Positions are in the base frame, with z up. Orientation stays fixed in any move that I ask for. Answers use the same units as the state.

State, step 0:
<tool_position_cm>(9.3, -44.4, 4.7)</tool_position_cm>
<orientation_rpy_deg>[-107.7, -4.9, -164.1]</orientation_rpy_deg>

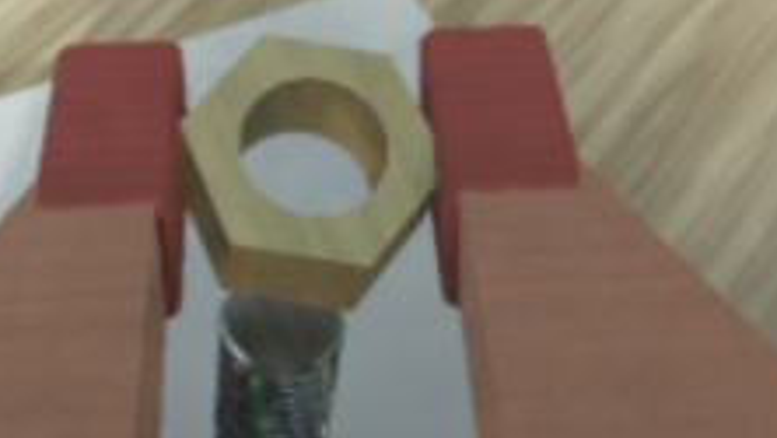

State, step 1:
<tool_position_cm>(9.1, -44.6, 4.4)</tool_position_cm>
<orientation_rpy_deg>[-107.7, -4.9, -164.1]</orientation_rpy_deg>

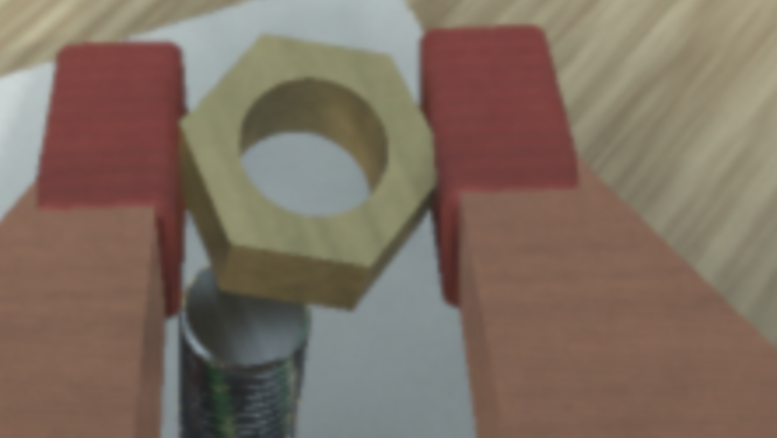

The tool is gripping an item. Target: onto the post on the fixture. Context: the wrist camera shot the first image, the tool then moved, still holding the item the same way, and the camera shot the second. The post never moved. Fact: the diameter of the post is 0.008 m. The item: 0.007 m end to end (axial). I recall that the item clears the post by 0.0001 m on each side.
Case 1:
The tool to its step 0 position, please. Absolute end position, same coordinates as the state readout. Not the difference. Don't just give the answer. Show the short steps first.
Now at (9.1, -44.6, 4.4)
Move by (0.2, 0.2, 0.3)
x: 9.1 + 0.2 = 9.3
y: -44.6 + 0.2 = -44.4
z: 4.4 + 0.3 = 4.7
So: (9.3, -44.4, 4.7)
